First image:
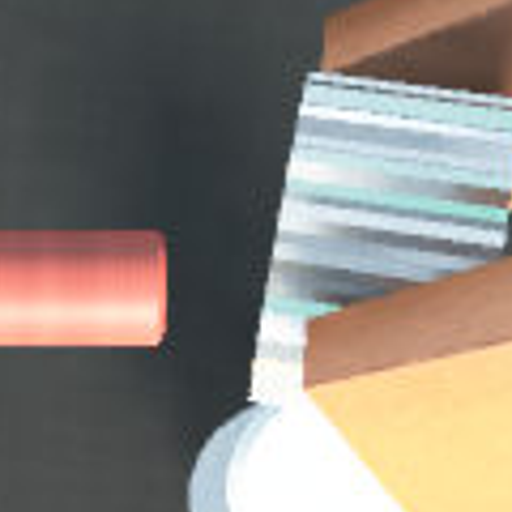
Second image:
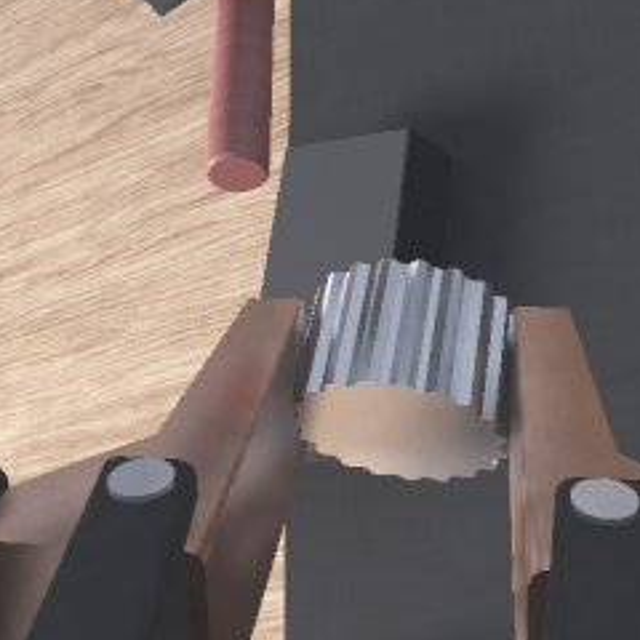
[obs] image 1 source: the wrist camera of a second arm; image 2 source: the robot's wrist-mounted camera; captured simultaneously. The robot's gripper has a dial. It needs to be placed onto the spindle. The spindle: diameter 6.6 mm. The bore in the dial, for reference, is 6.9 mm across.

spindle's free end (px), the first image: (162, 287)
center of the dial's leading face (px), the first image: (279, 237)
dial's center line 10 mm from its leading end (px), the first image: (434, 260)
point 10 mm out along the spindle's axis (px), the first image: (340, 287)
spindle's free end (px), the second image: (237, 175)
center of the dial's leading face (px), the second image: (417, 316)
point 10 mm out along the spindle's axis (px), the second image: (232, 258)
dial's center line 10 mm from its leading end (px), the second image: (402, 403)
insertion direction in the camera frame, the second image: [-0.06, -0.76, 0.65]
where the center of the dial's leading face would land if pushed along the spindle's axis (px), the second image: (411, 244)
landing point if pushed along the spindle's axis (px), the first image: (137, 237)
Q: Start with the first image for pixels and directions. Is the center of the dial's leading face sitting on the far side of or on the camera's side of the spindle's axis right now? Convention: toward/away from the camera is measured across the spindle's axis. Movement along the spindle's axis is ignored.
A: far side
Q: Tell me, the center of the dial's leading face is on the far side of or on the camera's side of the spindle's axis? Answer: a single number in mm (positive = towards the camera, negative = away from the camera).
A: -22
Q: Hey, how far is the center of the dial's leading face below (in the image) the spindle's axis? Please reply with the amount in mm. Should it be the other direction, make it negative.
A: -3
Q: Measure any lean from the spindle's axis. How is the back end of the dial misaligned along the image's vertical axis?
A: Tilted down
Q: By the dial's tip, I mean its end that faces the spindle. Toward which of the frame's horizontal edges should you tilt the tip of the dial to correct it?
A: Toward the bottom edge
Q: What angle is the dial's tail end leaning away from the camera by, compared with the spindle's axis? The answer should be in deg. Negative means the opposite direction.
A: -8
